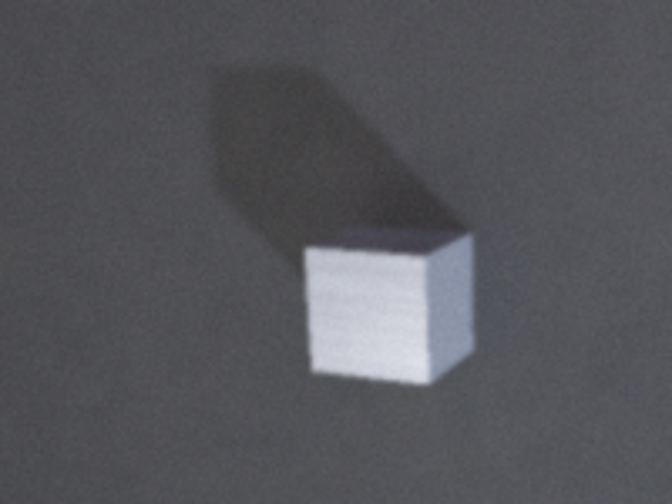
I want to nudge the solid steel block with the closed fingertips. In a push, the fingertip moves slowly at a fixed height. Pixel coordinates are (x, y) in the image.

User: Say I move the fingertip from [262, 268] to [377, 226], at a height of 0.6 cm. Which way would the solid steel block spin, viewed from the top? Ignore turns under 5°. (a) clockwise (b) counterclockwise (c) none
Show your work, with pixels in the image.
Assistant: In the image, it goes mostly right.
The center of mass is at [391, 301]. Projected to the push's height, it's at [400, 295].
The push's line passes above the center of mass.
Pushing right, above the center of mass, turns it clockwise.
Answer: a
